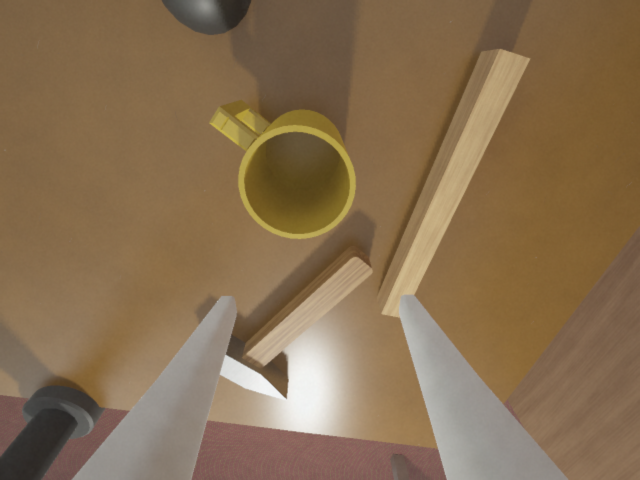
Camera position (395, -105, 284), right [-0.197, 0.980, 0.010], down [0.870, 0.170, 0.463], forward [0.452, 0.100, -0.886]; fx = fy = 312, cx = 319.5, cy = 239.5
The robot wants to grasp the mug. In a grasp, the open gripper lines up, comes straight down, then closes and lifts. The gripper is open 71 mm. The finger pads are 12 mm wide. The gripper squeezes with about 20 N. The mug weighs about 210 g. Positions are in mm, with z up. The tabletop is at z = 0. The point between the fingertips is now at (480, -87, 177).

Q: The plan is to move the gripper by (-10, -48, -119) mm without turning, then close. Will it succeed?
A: Yes

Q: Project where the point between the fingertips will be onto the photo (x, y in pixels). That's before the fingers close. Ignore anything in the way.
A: (255, 180)

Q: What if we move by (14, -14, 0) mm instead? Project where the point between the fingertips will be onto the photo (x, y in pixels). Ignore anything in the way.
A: (280, 324)

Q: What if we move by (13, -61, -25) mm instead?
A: (194, 274)

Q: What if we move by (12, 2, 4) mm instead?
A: (318, 331)

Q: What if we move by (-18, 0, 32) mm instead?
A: (329, 325)

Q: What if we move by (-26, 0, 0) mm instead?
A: (330, 252)

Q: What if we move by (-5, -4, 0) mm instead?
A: (310, 294)

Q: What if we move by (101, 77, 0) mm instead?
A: (410, 453)

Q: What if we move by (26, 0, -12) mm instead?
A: (307, 329)
